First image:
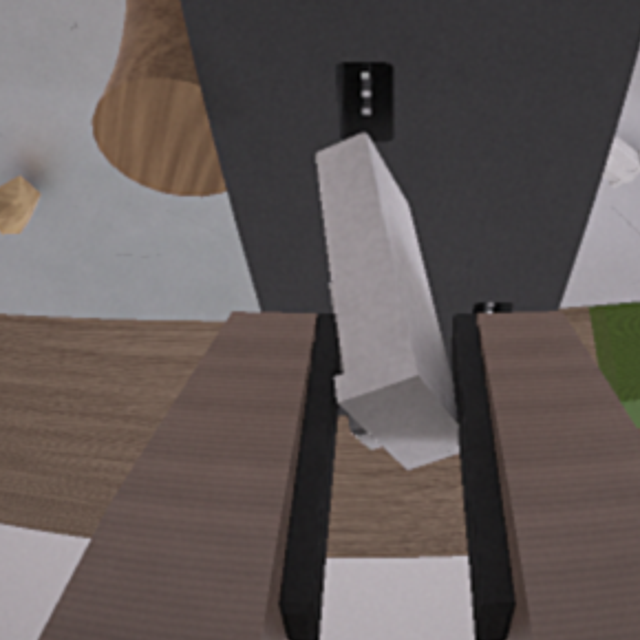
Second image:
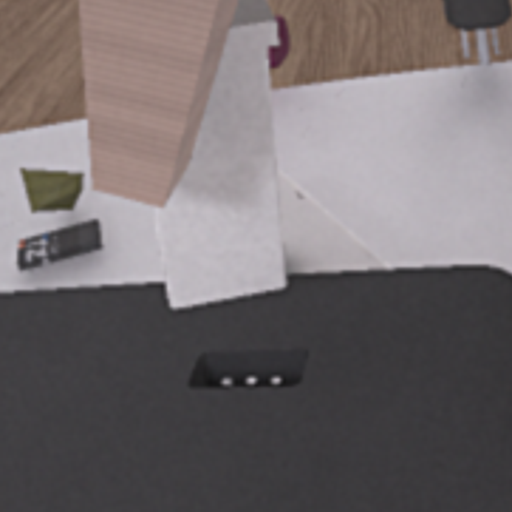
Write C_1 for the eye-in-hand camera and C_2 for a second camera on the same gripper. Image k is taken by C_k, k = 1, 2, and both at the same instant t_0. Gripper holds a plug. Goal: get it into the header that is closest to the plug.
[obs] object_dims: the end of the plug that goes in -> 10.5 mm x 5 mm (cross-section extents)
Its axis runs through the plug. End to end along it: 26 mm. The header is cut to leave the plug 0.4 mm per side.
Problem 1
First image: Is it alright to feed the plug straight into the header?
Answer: No. Tilt the plug's tail end 9 degrees left and 9 degrees away from the camera, pivoting on its leading end. Twist it 22 degrees clockwise, as seen from its tail end. Then guide it straight in.
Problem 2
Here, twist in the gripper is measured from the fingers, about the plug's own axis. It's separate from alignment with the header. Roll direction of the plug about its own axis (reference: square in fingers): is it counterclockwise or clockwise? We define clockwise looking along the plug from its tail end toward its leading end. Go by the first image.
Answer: counterclockwise
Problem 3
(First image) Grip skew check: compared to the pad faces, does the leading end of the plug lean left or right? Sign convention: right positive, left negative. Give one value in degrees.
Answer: -9
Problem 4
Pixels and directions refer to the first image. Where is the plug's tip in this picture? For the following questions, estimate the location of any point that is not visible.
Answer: (363, 179)
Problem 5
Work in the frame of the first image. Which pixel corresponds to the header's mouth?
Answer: (365, 104)
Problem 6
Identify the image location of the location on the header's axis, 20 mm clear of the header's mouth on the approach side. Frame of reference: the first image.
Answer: (358, 271)
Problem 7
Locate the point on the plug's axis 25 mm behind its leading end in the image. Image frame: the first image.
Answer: (409, 413)
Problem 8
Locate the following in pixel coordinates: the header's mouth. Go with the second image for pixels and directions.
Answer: (248, 368)
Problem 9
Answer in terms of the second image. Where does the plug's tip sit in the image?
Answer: (225, 281)
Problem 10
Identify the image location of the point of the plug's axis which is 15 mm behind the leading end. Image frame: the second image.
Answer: (206, 142)
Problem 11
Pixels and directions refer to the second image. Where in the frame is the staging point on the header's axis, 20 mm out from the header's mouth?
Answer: (201, 180)
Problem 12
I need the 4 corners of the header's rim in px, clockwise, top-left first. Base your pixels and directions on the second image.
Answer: (200, 352), (310, 348), (300, 386), (185, 388)
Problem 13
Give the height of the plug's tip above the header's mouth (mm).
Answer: 9.9 mm
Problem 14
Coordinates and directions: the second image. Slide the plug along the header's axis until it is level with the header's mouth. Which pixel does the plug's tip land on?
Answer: (246, 369)
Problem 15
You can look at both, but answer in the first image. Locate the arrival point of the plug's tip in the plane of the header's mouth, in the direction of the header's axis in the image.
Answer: (366, 105)
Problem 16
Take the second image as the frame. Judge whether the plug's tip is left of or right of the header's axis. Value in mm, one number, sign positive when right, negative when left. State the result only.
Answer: -0.2
